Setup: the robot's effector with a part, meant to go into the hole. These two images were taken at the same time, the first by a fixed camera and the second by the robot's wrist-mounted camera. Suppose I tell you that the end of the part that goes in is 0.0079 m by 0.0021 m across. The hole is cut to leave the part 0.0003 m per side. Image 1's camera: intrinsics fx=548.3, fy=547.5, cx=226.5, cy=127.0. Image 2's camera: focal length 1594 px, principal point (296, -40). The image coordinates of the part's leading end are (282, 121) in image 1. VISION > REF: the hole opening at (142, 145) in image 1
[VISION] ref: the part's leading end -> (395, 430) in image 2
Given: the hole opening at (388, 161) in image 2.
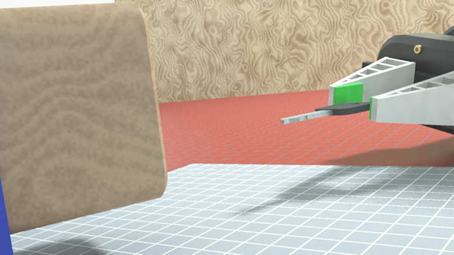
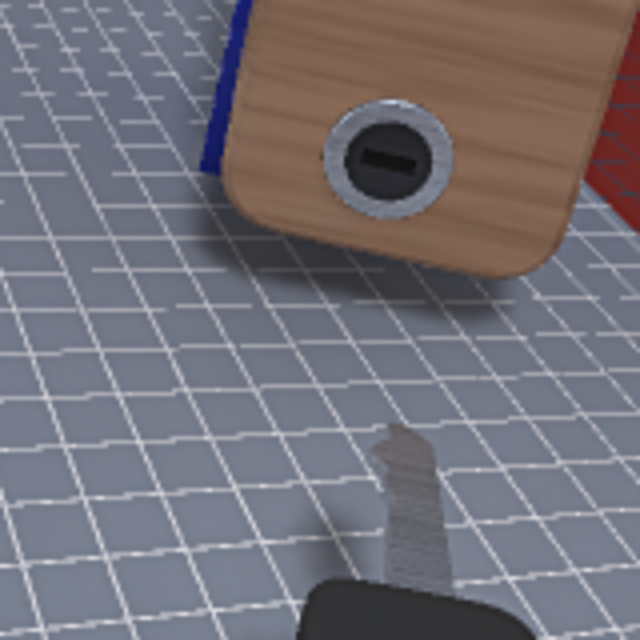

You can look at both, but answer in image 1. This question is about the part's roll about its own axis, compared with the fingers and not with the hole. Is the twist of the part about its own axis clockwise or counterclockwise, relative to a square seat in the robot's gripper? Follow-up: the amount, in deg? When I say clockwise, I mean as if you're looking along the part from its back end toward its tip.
clockwise, 13°
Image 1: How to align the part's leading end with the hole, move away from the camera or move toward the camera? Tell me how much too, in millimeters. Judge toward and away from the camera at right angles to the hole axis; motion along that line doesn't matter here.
toward, 0.2 mm
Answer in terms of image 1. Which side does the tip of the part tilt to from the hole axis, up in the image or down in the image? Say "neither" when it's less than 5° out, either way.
neither
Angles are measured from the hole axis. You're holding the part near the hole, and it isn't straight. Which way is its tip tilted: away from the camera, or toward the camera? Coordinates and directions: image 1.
toward
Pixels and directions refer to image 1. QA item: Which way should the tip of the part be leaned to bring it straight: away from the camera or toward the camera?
The tip should be leaned 3° away from the camera.
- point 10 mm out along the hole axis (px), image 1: (165, 141)
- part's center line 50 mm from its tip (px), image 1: (358, 105)
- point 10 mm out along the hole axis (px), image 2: (389, 191)
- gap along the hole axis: 68.2 mm
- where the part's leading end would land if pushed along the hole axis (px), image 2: (386, 169)
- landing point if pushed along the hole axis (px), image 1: (142, 148)
